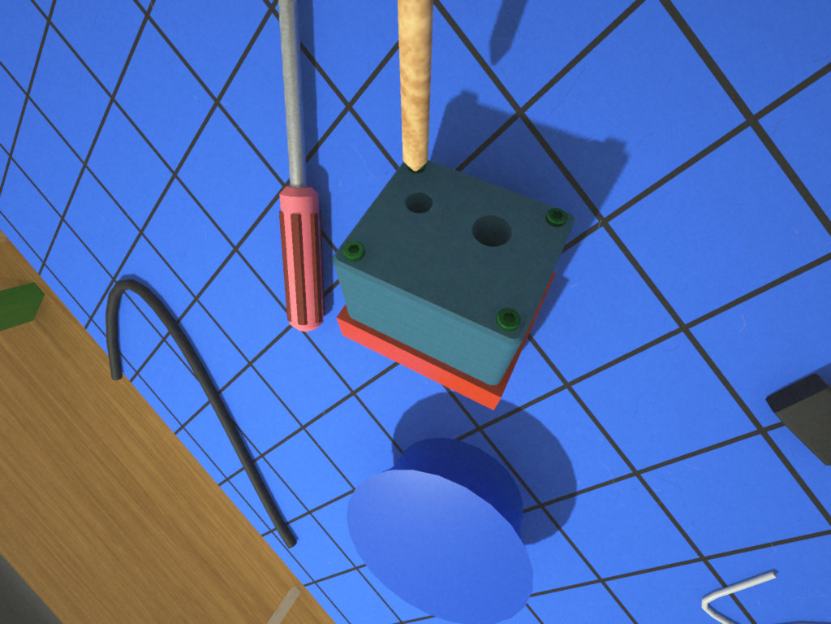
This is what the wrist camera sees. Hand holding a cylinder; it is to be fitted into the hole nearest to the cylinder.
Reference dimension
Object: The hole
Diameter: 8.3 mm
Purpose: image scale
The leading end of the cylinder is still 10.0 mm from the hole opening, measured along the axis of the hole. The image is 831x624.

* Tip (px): [415, 169]
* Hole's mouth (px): [419, 201]
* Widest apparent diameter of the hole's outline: 27 px
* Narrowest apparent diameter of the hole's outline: 21 px
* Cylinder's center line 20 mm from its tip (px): [415, 107]
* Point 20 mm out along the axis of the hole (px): [419, 149]
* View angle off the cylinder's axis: 46 degrees
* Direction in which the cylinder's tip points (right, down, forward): [0.00, 0.46, 0.89]
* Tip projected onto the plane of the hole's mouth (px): [415, 194]

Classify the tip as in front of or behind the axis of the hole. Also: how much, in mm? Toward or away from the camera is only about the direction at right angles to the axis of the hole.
3.2 mm behind

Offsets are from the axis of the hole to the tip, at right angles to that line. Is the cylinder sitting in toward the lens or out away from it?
out

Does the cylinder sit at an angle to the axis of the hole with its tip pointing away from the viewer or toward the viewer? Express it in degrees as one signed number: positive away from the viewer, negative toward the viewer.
0

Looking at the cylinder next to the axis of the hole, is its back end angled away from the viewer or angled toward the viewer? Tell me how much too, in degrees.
0 degrees

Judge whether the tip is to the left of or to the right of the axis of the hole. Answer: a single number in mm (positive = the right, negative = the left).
-1.1
